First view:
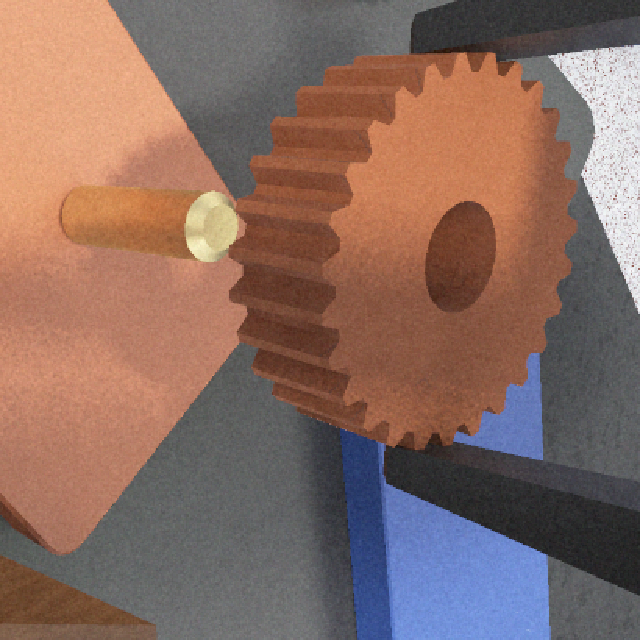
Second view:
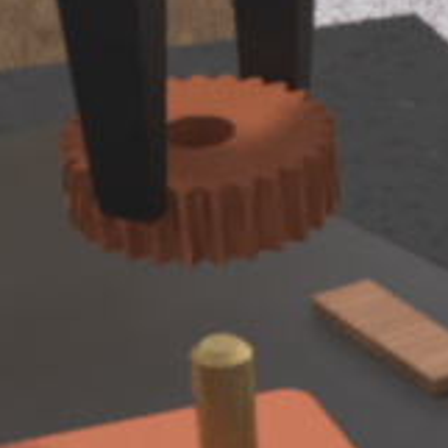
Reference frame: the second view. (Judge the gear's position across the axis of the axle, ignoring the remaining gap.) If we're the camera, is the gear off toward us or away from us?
away from us
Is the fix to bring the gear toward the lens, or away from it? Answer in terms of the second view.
Toward the lens, 0.7 mm.
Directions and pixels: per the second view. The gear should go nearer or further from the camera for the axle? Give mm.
Nearer, 0.7 mm.
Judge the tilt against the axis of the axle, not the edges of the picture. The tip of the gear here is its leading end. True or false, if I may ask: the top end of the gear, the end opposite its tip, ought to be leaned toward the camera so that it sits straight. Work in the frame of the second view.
False
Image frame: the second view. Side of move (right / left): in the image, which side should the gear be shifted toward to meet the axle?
Right
